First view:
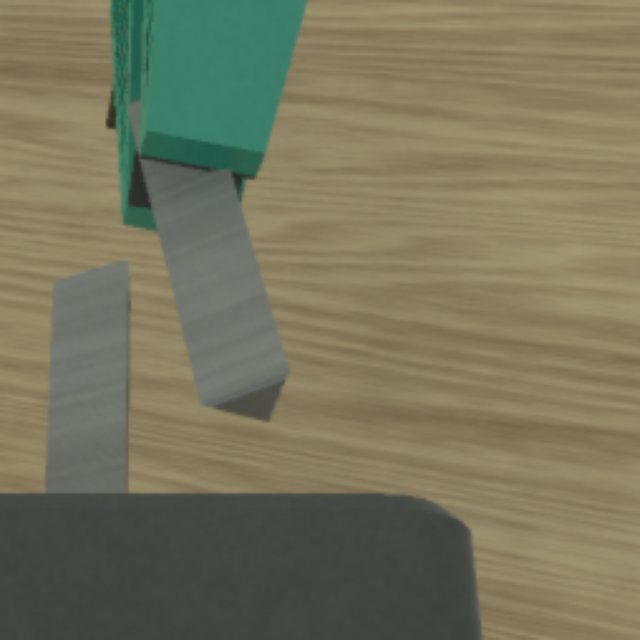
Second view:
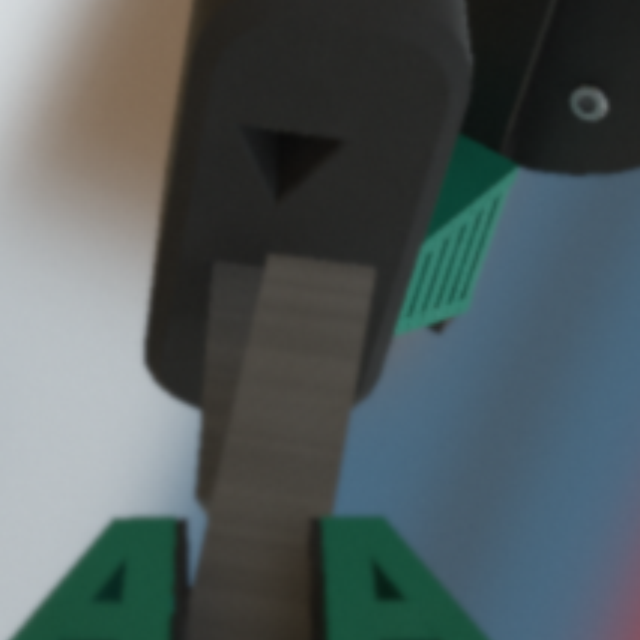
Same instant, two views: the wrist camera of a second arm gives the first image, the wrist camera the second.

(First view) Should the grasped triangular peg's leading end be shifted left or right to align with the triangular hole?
Right

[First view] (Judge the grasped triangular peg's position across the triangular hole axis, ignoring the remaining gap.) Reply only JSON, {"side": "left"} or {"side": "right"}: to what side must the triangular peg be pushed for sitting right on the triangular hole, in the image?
{"side": "right"}

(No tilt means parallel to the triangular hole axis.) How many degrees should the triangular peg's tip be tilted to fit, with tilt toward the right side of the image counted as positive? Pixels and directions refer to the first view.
-12°

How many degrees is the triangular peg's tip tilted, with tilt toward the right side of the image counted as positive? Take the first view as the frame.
12°

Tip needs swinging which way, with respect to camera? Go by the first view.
Away from the camera.

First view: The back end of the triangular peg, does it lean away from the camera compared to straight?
Yes

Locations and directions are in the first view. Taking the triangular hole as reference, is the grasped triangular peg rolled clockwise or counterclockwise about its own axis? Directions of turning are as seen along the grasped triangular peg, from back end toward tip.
Counterclockwise

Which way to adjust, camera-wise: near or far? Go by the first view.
Far.
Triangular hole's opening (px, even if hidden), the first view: [276, 540]
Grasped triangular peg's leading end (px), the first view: [254, 403]
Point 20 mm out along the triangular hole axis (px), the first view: [269, 341]
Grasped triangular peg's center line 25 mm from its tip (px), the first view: [197, 195]
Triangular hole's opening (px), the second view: [285, 158]
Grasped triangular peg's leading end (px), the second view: [322, 276]
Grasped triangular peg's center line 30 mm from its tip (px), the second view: [252, 622]
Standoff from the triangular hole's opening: 12 mm
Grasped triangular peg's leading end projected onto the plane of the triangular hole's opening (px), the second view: [323, 180]
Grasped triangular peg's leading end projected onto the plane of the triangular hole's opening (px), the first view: [258, 527]

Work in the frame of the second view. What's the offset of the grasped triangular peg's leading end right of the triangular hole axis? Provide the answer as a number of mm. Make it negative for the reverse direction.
3

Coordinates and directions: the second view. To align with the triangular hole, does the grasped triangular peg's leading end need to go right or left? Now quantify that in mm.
Left, 3 mm

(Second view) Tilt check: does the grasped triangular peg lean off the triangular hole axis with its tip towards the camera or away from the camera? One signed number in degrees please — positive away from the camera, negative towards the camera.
-10

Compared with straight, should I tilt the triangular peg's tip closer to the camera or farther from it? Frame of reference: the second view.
Farther from the camera.
